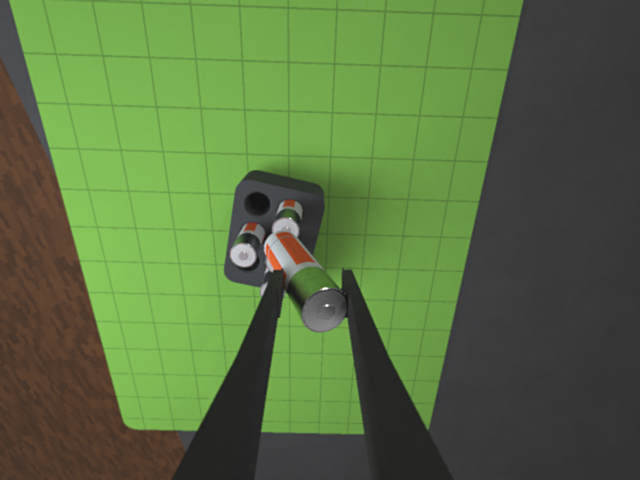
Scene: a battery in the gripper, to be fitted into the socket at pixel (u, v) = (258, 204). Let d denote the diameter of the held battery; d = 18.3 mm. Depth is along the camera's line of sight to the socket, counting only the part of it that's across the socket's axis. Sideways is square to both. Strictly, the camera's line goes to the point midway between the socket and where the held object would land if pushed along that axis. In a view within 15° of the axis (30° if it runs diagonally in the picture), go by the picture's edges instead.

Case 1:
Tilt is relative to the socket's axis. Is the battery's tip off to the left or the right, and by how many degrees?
The left, 17°

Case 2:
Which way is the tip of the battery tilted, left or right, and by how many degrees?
Left, 17 degrees

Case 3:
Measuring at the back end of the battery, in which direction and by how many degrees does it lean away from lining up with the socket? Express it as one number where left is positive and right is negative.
-17°

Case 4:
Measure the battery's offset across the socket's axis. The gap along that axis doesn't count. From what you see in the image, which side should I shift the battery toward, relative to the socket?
The left

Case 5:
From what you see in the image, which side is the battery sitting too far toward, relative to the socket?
The right

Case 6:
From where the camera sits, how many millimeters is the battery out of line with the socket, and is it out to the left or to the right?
22.6 mm, to the right

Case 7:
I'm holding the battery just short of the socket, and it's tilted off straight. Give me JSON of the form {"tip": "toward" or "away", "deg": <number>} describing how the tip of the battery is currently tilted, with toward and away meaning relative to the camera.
{"tip": "away", "deg": 10}

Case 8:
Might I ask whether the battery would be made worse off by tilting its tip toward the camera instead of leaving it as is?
No

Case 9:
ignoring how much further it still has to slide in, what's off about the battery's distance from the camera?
it's too close
